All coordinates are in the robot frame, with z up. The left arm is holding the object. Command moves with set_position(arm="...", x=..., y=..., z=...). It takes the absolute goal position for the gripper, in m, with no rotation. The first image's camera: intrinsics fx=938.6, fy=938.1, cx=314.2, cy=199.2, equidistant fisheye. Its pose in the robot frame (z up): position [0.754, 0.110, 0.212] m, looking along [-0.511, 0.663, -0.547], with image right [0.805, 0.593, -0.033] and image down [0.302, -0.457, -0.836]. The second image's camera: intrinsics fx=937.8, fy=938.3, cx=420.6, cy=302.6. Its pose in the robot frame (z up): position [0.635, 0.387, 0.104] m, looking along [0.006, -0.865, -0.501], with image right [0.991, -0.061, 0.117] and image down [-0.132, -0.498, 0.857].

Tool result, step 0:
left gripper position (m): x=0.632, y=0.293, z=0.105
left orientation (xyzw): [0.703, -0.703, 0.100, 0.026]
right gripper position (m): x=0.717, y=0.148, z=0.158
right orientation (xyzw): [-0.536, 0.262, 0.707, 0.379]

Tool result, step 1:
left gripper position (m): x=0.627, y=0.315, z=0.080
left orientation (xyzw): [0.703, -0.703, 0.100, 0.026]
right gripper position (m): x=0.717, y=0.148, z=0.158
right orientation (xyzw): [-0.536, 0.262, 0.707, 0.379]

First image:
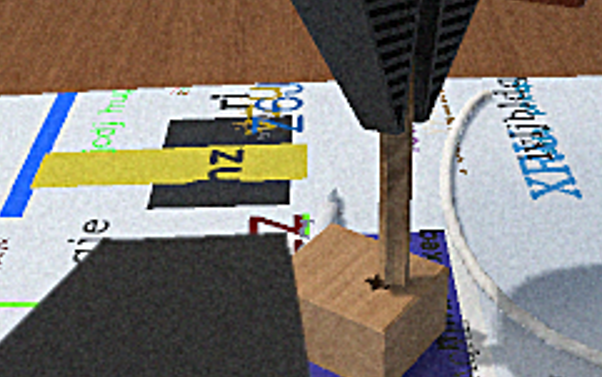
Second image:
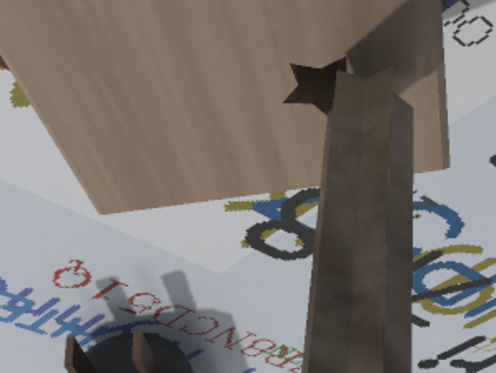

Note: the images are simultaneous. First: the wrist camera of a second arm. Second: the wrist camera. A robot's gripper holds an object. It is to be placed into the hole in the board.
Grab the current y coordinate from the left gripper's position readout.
0.315 m

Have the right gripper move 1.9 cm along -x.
set_position(arm="right", x=0.698, y=0.148, z=0.158)
